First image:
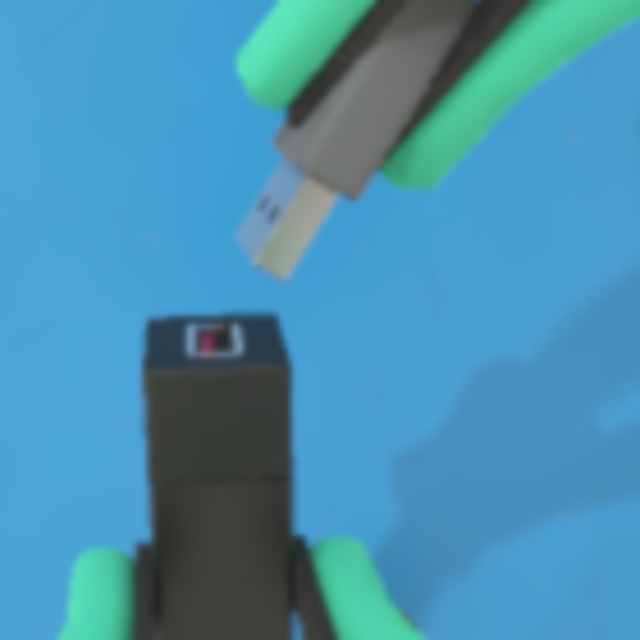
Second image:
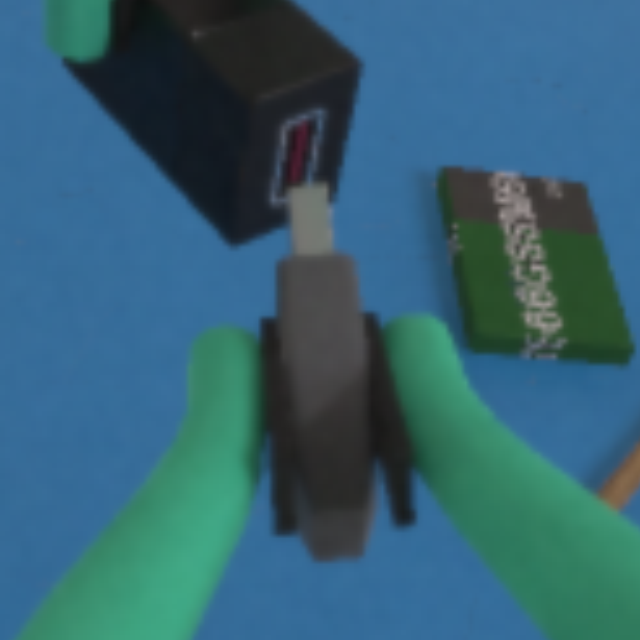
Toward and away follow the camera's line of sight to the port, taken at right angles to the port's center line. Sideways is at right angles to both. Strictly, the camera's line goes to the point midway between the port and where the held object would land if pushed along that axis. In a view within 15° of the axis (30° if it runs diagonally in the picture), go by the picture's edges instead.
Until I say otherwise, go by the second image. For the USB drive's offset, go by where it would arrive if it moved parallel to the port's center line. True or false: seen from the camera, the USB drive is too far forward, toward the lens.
True
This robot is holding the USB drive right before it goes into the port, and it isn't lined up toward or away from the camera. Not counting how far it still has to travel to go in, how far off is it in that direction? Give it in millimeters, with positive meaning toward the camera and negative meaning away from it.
+3.4 mm
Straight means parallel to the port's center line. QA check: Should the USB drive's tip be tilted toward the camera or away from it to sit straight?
The tip should be tilted 21° toward the camera.
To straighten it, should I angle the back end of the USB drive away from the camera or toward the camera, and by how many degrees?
Away from the camera, 21 degrees
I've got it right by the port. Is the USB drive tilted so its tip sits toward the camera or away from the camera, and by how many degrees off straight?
Tip away from the camera, 21°
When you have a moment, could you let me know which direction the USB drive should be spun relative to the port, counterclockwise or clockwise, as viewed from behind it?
Clockwise
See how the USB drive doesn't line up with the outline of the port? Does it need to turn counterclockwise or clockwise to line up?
clockwise
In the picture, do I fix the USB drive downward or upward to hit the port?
Fix it upward in the picture.
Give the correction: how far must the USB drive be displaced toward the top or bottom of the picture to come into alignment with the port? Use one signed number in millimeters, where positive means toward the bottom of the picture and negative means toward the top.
-4.4 mm
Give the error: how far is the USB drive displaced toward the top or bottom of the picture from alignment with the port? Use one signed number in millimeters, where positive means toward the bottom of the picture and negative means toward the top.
+4.4 mm
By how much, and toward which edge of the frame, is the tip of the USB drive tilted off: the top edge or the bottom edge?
26° toward the top edge
